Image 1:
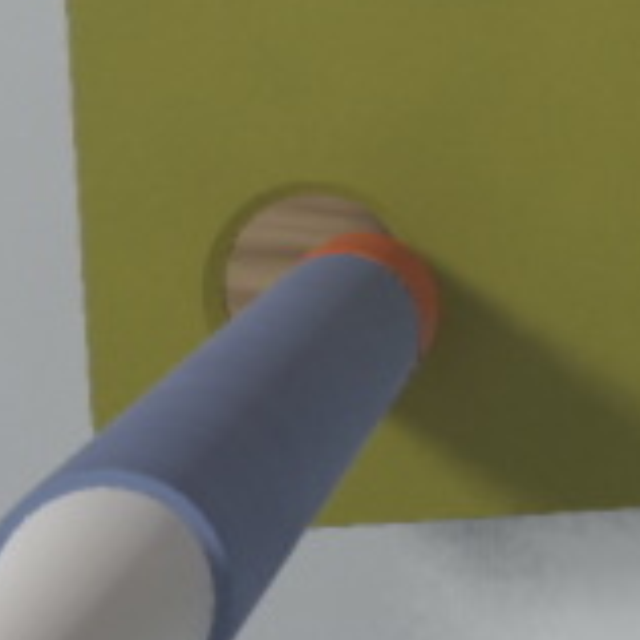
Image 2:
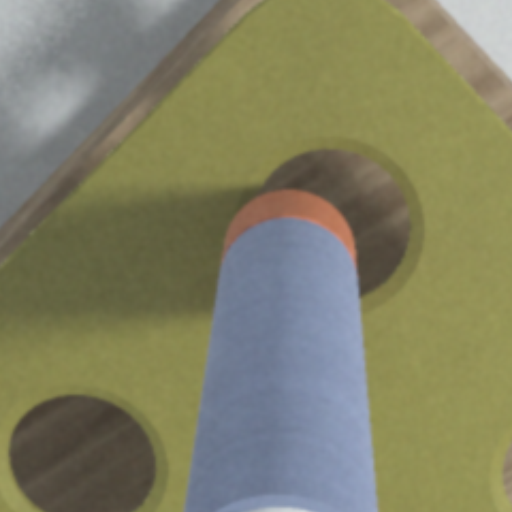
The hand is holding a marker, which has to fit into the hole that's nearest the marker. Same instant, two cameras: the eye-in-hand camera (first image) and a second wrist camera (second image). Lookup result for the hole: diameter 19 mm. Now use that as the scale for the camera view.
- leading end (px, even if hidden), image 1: (362, 307)
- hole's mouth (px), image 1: (313, 290)
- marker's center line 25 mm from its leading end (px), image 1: (298, 379)
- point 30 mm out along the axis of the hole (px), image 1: (223, 407)
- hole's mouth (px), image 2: (330, 230)
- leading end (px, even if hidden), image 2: (289, 249)
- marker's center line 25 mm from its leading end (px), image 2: (286, 335)
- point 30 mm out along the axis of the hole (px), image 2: (317, 313)
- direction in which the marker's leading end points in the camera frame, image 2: [-0.05, -0.45, 0.89]
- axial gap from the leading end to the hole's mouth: 0.07 cm
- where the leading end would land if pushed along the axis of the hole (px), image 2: (290, 247)
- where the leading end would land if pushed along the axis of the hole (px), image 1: (364, 305)
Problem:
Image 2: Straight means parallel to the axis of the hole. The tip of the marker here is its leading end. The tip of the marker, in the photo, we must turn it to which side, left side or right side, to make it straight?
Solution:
right
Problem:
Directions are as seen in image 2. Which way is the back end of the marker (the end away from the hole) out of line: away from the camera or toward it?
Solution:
Away from the camera
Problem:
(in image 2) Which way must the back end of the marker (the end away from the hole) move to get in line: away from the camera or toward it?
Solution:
Toward it
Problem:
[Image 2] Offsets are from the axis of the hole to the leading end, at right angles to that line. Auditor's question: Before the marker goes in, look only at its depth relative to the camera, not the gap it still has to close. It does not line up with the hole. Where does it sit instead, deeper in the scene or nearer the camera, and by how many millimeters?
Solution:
Deeper in the scene, 3.1 mm
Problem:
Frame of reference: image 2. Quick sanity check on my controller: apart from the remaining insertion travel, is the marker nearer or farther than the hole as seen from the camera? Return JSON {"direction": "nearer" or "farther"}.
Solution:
{"direction": "farther"}
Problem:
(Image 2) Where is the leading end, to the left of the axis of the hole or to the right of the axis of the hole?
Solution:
left
